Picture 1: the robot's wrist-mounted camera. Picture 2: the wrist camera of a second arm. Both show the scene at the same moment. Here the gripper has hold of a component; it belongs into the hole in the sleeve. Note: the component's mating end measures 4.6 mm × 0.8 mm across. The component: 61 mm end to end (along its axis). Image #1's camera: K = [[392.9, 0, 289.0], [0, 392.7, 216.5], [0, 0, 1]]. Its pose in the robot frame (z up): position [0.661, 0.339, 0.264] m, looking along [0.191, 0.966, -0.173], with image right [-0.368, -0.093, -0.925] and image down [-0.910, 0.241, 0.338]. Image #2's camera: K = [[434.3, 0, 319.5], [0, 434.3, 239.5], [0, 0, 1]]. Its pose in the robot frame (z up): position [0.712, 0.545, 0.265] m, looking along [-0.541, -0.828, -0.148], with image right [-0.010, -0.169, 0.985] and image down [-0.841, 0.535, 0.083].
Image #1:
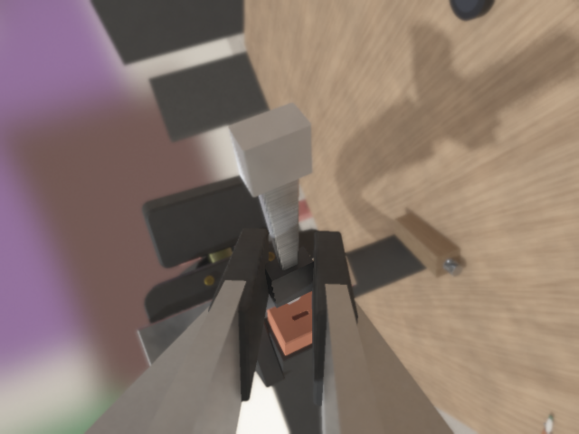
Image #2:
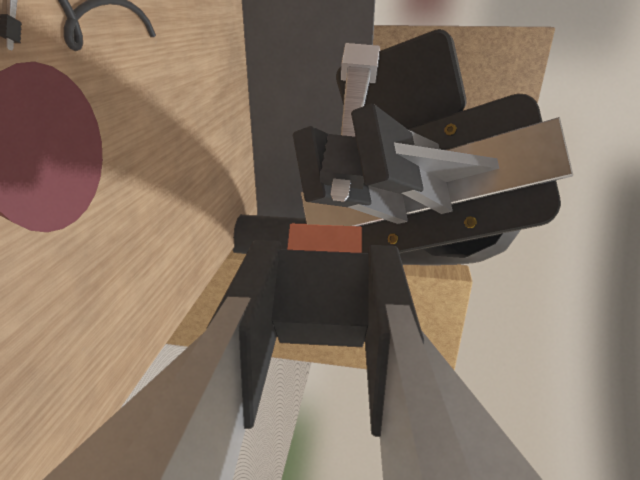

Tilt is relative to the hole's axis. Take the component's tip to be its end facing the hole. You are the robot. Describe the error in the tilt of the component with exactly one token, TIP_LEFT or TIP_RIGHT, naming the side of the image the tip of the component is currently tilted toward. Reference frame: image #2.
TIP_LEFT

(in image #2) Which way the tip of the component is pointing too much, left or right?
It points too much to the left.

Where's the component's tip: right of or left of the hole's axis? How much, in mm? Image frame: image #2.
2.6 mm right

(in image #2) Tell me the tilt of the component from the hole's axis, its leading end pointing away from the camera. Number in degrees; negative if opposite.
-2.5

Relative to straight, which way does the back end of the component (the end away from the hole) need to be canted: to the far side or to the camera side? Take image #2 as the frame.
Camera side

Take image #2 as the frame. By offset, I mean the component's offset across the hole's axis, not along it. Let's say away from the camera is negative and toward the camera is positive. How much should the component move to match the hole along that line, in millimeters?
+0.6 mm

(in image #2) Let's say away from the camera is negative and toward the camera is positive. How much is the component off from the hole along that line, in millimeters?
-0.6 mm

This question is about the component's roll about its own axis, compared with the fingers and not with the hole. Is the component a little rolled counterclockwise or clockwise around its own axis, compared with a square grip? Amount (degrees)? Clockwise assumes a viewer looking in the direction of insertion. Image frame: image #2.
29.1° counterclockwise

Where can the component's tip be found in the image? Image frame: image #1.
(293, 301)

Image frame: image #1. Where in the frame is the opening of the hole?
(300, 315)

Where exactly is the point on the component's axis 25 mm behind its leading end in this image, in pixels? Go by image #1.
(286, 252)

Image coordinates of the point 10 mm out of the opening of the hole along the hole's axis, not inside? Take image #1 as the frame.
(301, 298)

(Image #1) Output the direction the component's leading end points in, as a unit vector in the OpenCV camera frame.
[0.07, 0.60, 0.80]

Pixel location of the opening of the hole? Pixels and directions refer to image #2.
(326, 237)

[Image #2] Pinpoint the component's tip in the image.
(338, 200)

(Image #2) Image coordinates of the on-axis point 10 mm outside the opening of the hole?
(328, 203)

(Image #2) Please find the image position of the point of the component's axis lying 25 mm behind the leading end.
(349, 130)

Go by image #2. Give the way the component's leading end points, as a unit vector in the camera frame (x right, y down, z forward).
[-0.15, 0.84, -0.52]

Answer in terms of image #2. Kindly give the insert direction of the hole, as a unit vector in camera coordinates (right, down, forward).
[-0.06, 0.87, -0.49]

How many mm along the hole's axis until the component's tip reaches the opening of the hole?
11.4 mm

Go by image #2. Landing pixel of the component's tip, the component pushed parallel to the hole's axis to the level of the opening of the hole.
(336, 239)

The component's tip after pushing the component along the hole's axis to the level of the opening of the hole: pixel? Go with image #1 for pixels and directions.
(293, 320)

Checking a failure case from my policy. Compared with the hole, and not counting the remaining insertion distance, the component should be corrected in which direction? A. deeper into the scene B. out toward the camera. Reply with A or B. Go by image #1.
A

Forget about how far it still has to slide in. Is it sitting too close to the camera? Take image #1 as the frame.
Yes
